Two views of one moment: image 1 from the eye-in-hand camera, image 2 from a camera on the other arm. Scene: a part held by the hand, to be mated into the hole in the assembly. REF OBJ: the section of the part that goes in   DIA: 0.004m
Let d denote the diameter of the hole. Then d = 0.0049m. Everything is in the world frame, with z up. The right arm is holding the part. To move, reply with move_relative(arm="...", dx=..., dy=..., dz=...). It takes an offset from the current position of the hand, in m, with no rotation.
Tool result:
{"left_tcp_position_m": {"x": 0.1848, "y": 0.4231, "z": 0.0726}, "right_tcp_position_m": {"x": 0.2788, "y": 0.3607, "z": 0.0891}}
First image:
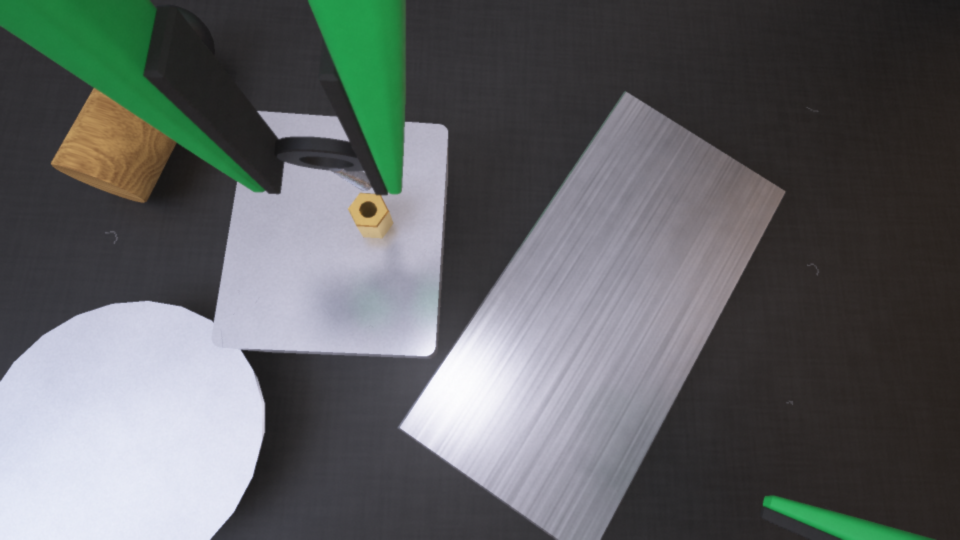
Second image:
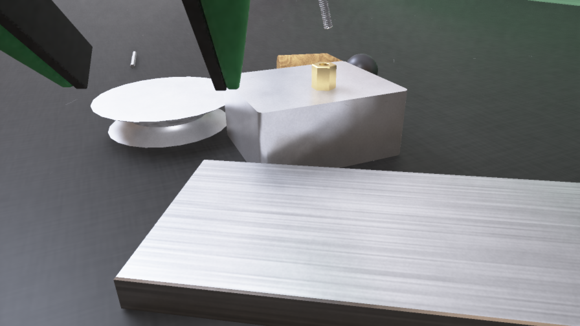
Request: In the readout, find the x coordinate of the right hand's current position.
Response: 0.2788

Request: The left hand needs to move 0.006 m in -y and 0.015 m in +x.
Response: move_relative(arm="left", dx=0.0150, dy=-0.0060, dz=0.0000)
